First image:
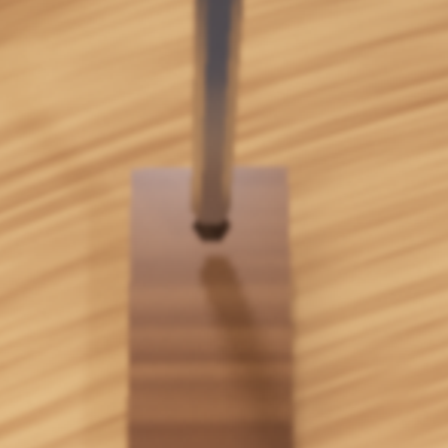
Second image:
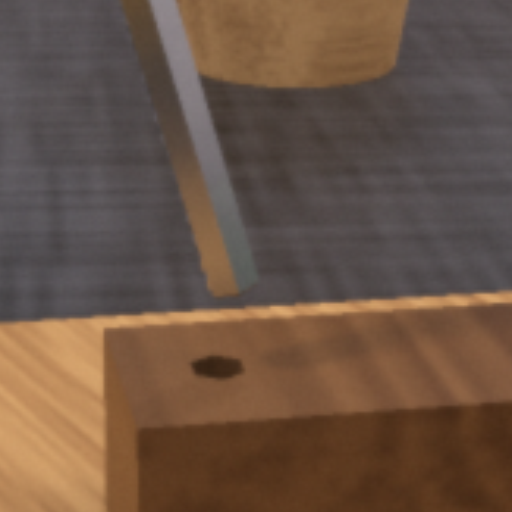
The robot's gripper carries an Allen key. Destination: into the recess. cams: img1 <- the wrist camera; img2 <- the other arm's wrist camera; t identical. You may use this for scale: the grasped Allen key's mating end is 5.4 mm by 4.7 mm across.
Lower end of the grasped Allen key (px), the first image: (210, 212)
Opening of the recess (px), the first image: (211, 226)
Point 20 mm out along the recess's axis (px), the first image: (207, 165)
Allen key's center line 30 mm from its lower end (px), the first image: (217, 47)
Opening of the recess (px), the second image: (217, 367)
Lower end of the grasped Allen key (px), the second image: (234, 287)
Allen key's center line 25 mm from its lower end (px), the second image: (159, 41)
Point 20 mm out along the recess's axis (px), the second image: (221, 173)
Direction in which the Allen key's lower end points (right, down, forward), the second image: [0.28, 0.86, 0.42]
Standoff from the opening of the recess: 8 mm
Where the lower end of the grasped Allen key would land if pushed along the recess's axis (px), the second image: (232, 365)
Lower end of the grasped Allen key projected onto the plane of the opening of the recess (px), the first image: (212, 235)

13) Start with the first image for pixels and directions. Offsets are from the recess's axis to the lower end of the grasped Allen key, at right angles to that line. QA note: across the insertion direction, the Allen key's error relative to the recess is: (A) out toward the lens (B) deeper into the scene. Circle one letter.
A

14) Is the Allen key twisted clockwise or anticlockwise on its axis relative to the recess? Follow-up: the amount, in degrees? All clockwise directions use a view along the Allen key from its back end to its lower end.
0 deg

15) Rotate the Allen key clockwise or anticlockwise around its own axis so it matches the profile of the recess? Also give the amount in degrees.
0 deg

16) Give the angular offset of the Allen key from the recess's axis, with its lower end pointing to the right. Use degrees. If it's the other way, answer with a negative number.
-4

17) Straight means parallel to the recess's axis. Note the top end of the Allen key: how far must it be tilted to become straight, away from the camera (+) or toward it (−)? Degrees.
-17°

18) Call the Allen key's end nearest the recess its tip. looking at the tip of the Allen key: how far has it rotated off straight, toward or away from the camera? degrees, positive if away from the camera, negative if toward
-17°

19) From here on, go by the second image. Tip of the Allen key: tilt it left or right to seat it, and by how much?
Left by 17°
